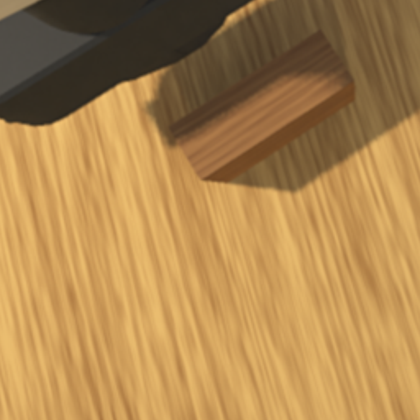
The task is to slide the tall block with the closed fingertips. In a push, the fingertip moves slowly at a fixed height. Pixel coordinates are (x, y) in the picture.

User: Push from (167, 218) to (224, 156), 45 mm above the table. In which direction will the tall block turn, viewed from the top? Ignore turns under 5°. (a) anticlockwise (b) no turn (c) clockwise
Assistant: b
